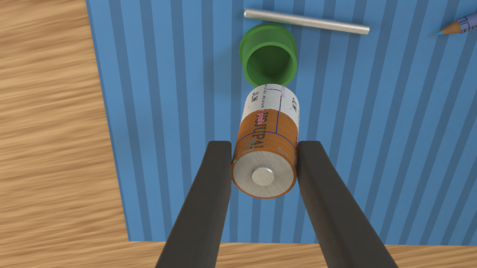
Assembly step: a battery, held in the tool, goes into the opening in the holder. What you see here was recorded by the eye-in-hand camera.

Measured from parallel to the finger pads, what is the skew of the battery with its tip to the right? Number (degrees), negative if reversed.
7
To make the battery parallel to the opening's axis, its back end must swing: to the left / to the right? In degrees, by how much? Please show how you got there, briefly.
Tip at (272, 107)
50 mm back along its center line: (263, 175)
If it were straight, that would be at (279, 174)
The difference has a component of 16.8 px to the left
At about 2.6 px/mm, that's 16.8 / 2.6 = 6.5 mm
Its back end leans asin(6.5 / 50) = 7° that way, so its tip points to the right
=> Right, 7 deg
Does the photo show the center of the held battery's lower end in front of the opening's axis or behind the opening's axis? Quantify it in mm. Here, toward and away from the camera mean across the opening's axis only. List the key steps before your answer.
Tip at (272, 107), opening at (270, 67)
Gap along the axis ≈ 43.7 mm
Pushed straight in, it lands at (267, 67)
Its miss has a component of 0.7 px toward the viewer
Scale that way ≈ 1.62 px/mm
Offset = 0.7 / 1.62 = 0.4 mm
=> In front, 0.4 mm
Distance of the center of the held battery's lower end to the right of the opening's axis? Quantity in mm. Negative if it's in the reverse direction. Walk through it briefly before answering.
Tip at (272, 107), opening at (270, 67)
Gap along the axis ≈ 43.7 mm
Pushed straight in, it lands at (267, 67)
Its miss has a component of 2.8 px to the left
Scale that way ≈ 1.79 px/mm
Offset = 2.8 / 1.79 = 1.6 mm
=> -1.6
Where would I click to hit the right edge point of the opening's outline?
(293, 64)
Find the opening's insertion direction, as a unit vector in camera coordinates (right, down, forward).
[0.00, -0.57, 0.82]
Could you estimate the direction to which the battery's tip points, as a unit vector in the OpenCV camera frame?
[0.13, -0.58, 0.81]
